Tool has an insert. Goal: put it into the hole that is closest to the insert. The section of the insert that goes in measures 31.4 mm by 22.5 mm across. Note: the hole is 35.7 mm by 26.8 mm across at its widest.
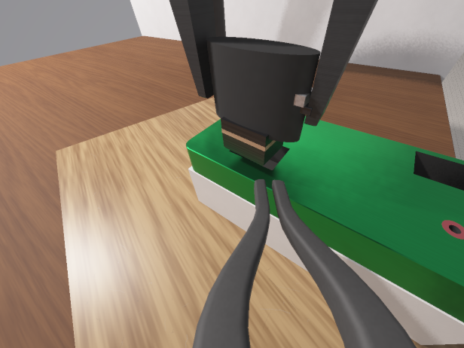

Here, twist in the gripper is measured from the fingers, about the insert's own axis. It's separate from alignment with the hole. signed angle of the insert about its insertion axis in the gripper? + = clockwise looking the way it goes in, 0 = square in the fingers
+7°
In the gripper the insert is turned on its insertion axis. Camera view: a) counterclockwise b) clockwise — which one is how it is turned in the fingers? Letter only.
b
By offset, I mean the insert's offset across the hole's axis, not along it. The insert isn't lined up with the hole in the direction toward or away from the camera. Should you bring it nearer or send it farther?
Farther
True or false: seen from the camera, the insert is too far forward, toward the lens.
True
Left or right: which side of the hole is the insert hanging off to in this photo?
left
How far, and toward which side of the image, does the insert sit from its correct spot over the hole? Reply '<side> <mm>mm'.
left 5mm
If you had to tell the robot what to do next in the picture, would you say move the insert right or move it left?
I'd say move it right.
